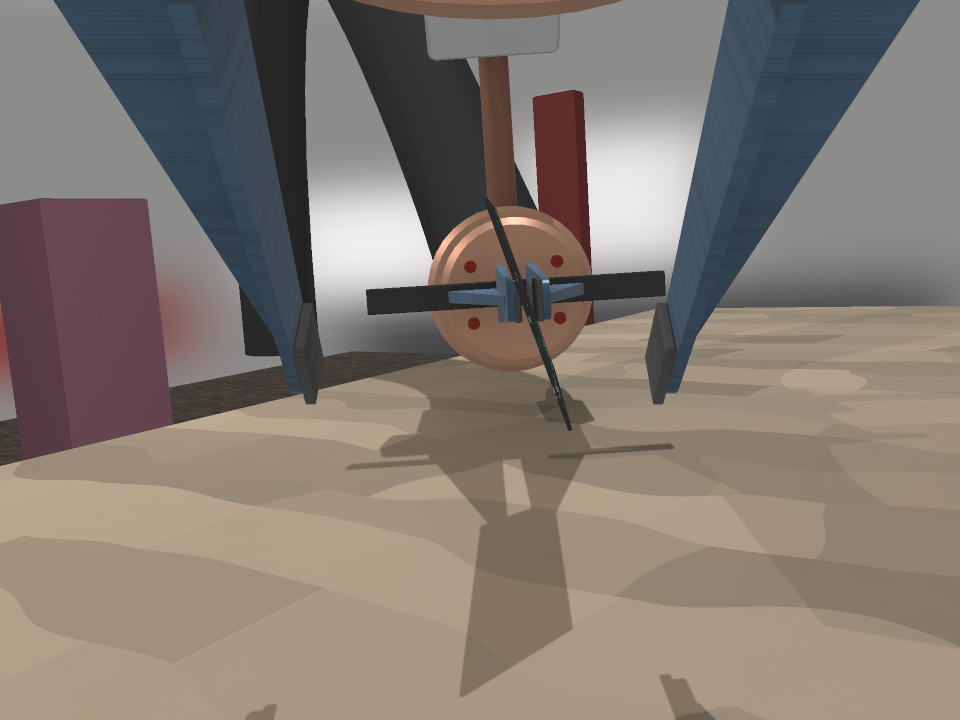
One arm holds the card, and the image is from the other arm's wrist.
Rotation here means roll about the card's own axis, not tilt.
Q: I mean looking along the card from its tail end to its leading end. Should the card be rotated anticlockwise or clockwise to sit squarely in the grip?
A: Anticlockwise
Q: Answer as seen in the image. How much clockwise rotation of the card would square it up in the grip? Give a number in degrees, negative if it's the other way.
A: 17
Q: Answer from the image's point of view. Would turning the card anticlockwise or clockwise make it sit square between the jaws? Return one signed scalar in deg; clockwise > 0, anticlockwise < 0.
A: 17
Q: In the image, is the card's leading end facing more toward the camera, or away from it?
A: Toward
